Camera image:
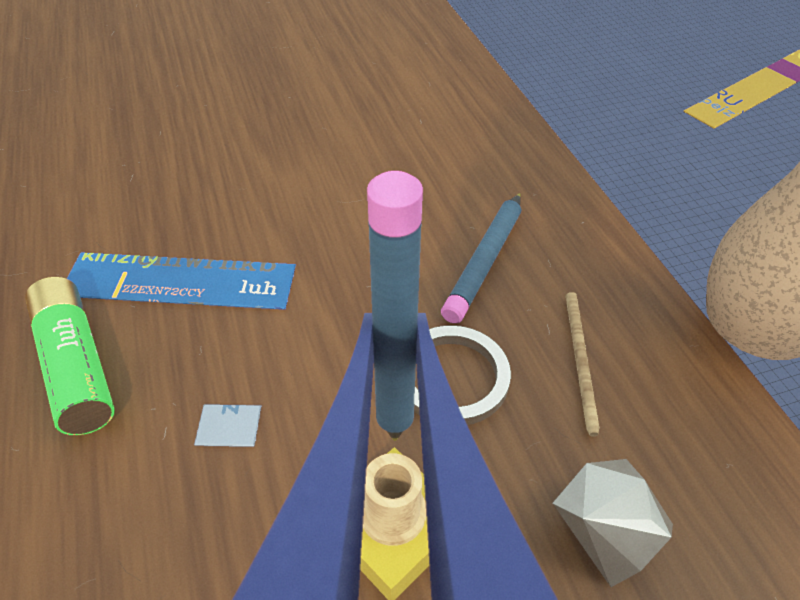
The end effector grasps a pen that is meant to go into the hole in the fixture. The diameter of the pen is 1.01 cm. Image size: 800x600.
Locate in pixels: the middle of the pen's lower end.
[394, 439]
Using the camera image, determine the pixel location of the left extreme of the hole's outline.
[373, 479]
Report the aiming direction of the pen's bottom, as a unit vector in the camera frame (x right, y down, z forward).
[0.00, 0.65, 0.76]
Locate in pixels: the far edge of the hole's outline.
[392, 462]
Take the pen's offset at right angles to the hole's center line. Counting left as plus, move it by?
0.7 mm
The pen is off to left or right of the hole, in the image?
Right
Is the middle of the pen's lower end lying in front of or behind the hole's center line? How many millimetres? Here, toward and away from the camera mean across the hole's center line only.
In front, 0.5 mm
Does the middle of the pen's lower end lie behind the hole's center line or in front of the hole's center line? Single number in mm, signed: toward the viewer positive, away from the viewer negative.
0.5
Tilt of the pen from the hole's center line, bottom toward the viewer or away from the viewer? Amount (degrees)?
0 deg
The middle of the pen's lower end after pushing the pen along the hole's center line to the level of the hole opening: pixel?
[394, 481]
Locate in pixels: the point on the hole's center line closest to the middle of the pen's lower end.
[392, 438]
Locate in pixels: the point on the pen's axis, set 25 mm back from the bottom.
[394, 389]
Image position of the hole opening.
[392, 479]
